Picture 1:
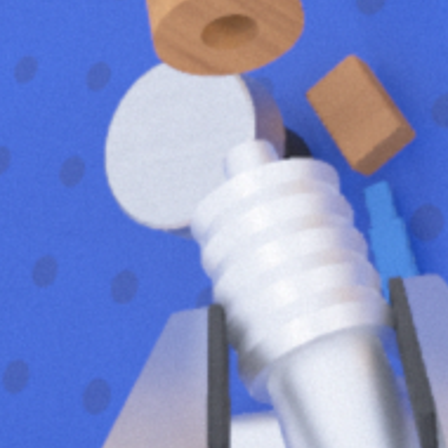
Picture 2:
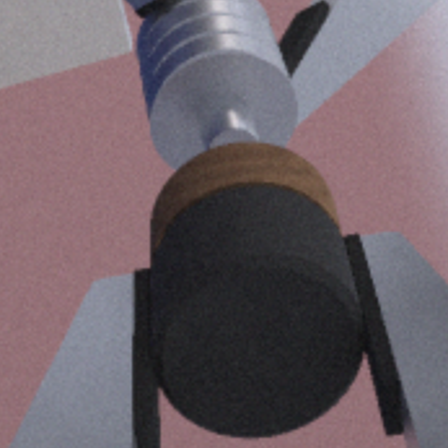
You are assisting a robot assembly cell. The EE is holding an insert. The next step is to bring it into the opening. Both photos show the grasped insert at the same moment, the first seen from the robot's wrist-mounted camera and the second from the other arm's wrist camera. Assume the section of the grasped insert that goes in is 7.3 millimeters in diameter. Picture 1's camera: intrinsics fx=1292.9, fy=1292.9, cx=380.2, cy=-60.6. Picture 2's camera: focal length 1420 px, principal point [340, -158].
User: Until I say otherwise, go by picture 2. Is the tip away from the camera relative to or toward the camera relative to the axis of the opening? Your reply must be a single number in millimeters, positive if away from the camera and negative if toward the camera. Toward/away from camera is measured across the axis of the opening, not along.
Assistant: 1
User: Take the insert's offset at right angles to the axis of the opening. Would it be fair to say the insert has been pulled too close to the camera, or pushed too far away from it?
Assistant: pushed
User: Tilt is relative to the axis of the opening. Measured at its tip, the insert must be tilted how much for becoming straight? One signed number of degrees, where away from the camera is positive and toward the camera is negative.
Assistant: -6.3°
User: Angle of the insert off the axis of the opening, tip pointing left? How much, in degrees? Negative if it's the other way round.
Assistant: -4.3
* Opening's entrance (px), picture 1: [229, 32]
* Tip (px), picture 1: [247, 155]
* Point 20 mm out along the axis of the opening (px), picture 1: [254, 150]
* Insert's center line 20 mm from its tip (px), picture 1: [295, 285]
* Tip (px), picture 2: [233, 151]
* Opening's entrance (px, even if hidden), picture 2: [243, 225]
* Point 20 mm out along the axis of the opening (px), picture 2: [232, 143]
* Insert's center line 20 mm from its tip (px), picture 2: [212, 72]
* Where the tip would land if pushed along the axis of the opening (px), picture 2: [244, 235]
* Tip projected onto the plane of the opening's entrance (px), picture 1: [223, 36]
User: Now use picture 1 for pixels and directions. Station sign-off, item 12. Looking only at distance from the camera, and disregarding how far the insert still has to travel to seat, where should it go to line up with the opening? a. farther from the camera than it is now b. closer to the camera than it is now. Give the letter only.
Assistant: b
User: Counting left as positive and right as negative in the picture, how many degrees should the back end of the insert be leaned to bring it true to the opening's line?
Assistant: 7.6°
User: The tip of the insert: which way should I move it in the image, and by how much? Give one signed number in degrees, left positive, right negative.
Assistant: -7.6°
